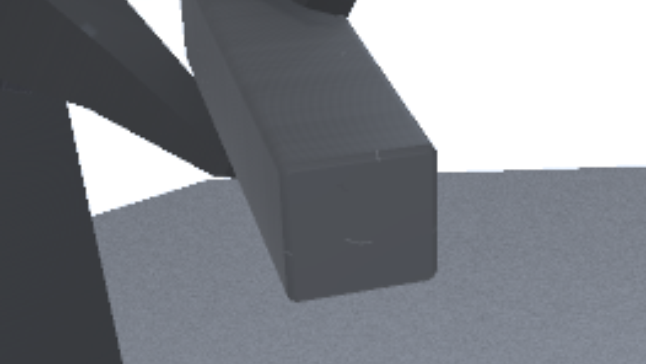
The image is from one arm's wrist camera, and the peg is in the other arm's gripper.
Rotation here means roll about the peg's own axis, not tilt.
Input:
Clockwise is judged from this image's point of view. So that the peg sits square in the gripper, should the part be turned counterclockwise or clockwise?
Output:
clockwise
